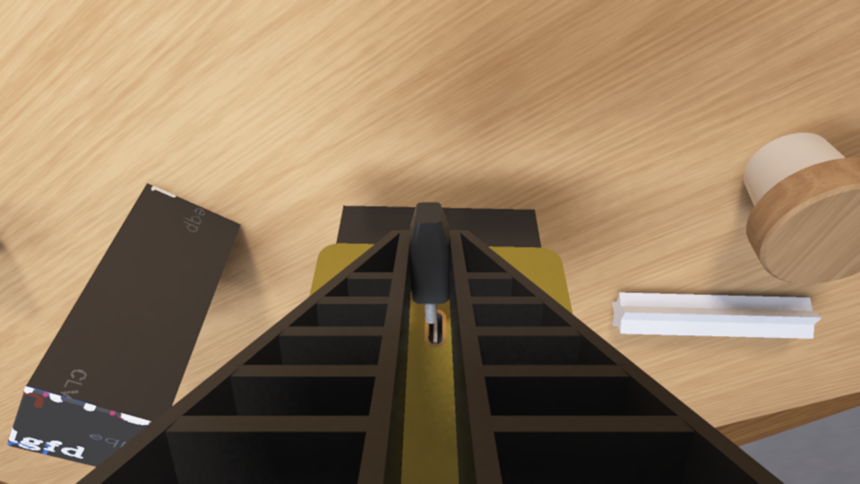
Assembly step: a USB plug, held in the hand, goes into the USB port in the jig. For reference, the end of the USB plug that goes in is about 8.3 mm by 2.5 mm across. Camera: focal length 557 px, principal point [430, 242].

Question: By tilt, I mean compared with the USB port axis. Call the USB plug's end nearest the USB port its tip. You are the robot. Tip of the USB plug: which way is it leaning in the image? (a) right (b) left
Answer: a

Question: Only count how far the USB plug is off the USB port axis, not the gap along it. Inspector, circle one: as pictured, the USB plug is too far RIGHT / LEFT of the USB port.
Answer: Left

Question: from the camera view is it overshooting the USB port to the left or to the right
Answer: to the left

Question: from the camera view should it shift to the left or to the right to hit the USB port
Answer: to the right

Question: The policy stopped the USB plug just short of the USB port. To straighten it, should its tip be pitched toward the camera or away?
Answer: Its tip should be pitched away from the camera.
